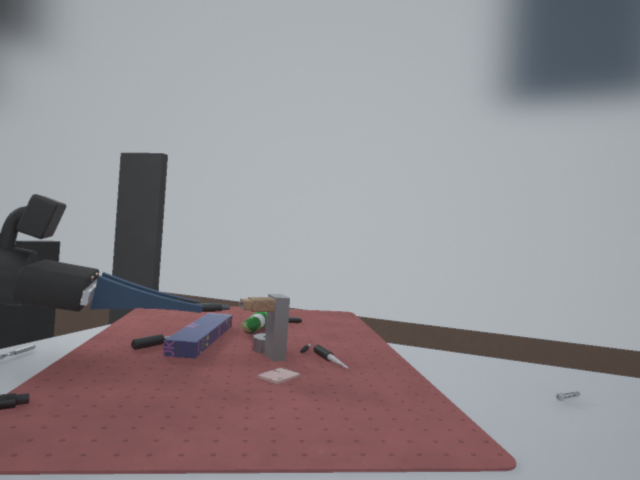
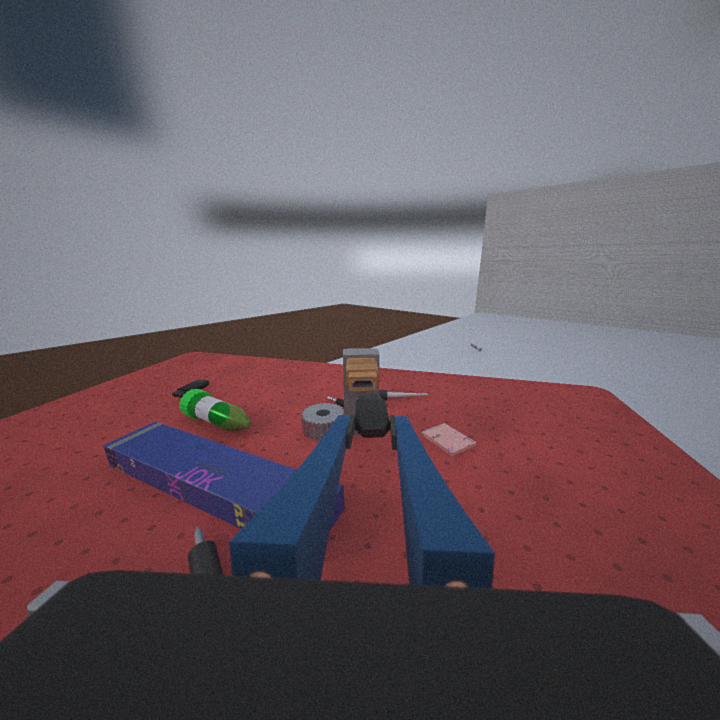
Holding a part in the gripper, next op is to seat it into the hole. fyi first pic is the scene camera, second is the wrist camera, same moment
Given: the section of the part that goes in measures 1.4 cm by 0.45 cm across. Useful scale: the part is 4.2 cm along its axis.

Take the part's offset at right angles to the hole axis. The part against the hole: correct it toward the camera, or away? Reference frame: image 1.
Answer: away

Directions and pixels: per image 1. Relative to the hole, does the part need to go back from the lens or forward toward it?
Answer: Back from the lens, 3.3 mm.

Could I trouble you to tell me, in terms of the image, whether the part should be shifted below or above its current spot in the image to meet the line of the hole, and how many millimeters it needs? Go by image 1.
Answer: Above, 3.0 mm
